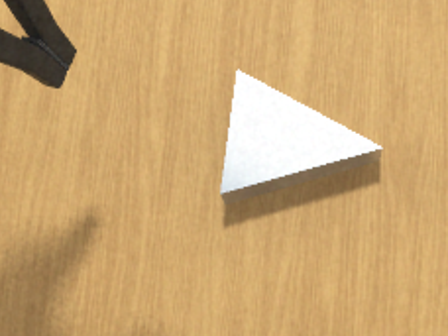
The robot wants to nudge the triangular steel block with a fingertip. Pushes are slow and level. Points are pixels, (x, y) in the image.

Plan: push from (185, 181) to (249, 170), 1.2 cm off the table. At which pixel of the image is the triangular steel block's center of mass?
(281, 143)

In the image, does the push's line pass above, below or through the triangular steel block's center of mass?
Below it

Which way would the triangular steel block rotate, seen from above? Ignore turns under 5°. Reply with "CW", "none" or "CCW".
CCW
